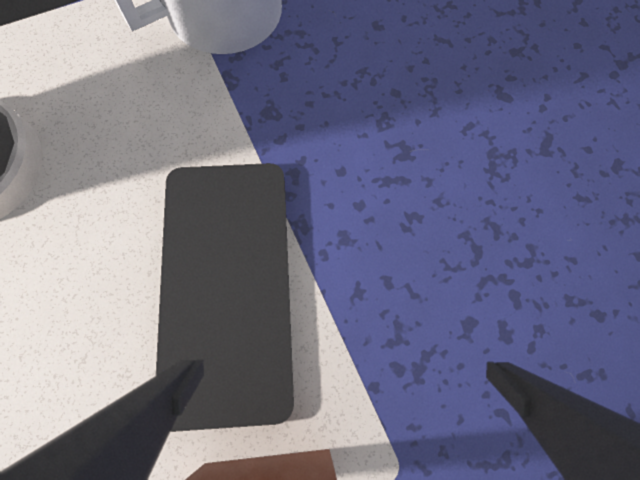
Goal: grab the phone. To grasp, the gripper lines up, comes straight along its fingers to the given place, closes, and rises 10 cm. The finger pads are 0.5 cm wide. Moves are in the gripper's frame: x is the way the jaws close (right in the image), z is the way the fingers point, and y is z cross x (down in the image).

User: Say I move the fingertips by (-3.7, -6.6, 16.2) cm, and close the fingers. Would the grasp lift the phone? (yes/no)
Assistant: no
